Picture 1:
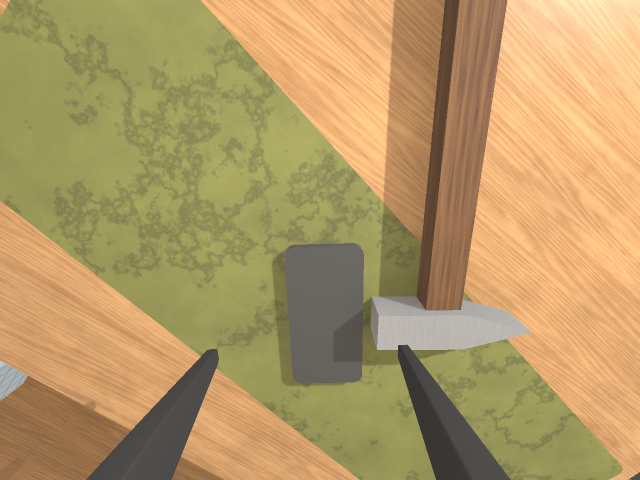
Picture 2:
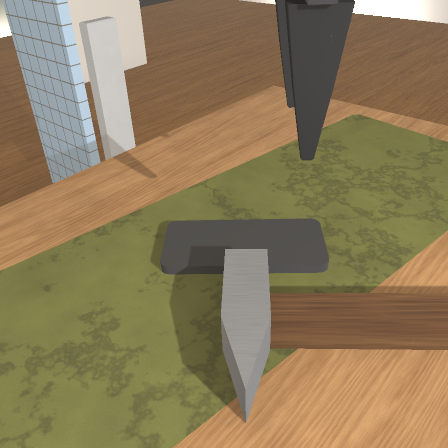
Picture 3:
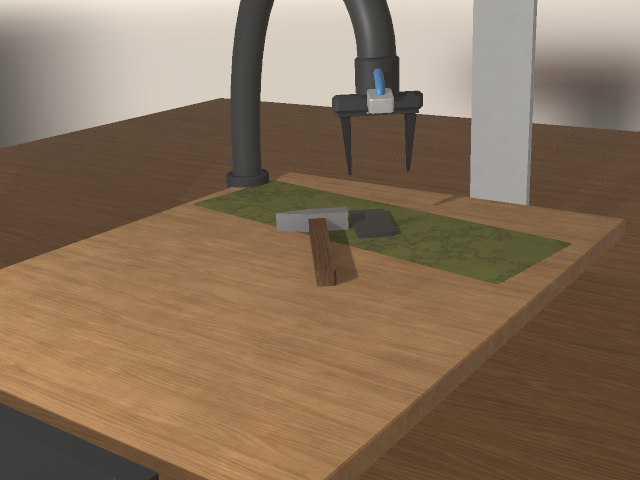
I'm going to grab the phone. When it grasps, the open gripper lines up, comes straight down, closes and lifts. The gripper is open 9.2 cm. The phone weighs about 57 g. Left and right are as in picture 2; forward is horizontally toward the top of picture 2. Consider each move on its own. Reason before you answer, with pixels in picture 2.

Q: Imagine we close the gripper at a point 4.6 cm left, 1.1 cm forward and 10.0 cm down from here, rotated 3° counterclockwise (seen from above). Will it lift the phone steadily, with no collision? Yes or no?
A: Open fingertips: (236, 205) and (242, 266)
Their height above the table: 0.3 cm
Way in: a finger hits the phone at (239, 261).
Answer: No

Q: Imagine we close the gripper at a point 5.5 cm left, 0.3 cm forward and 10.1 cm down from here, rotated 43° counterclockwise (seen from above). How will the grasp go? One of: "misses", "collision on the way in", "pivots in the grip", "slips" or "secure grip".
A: Open fingertips: (195, 219) and (266, 263)
Their height above the table: 0.2 cm
Way in: a finger hits the phone at (264, 259).
Answer: collision on the way in

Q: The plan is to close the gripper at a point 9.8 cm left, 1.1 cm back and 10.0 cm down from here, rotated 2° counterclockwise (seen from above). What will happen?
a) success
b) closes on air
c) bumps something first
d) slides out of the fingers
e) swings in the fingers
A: Open fingertips: (182, 219) and (174, 285)
Their height above the table: 0.3 cm
Way in: clear.
The fingers overlap it by 0.5 cm from their tips.
Width at the pads: 6.4 cm
Once gripped, the pads press on it head-on.
Weight: about 57 g
Center of mass: (243, 244), 5.5 cm horizontally from the middle of where it's gripped
The pads can hold that.
Answer: a

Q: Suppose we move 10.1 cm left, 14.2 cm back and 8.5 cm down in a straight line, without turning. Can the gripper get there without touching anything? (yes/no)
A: Path of the gripper's tip: (298, 130) to (154, 362)
Height above the table: 10.3 cm to 1.8 cm
Nothing is in the way.
Answer: yes
